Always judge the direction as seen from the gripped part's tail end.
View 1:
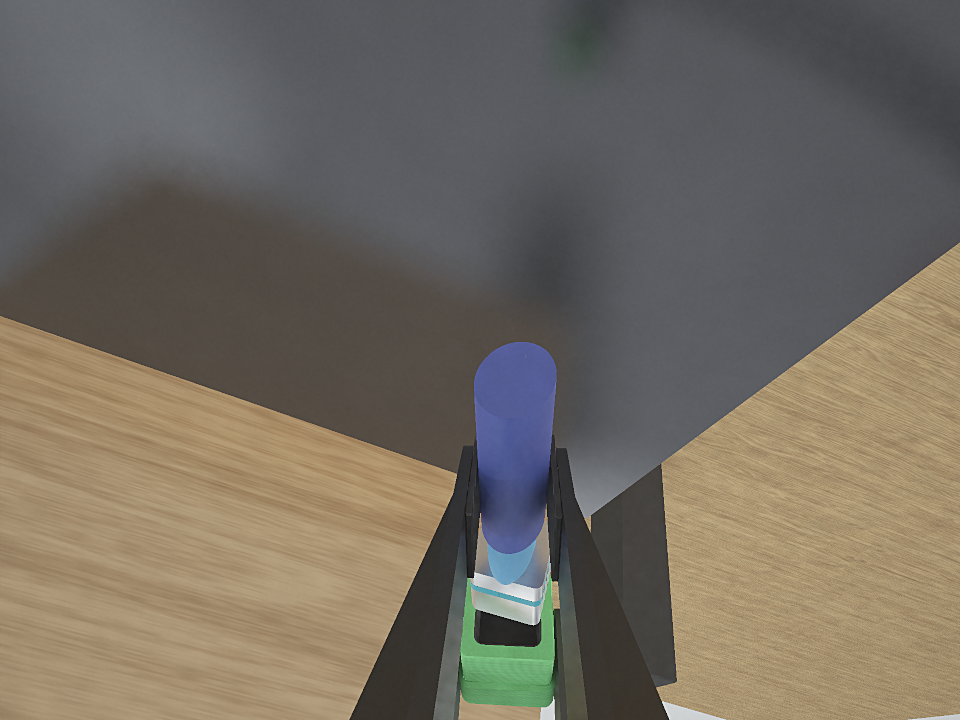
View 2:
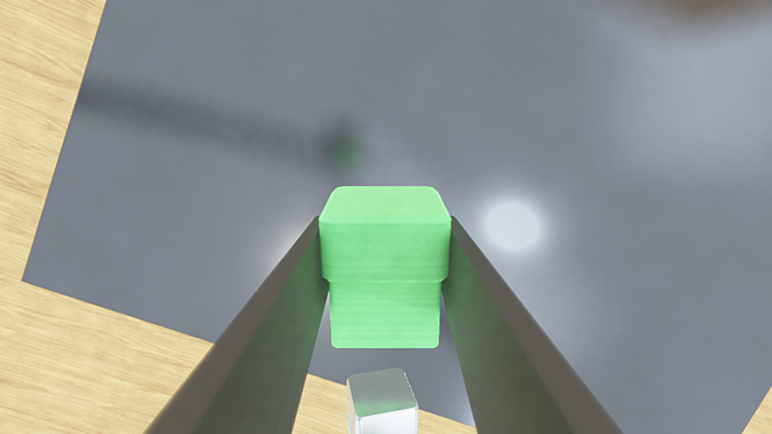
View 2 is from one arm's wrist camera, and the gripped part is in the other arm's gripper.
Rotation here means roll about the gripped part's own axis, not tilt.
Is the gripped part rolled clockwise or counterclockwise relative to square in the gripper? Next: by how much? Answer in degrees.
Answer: clockwise, 13°

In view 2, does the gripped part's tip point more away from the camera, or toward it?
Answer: toward

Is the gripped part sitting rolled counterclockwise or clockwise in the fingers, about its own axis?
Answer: clockwise
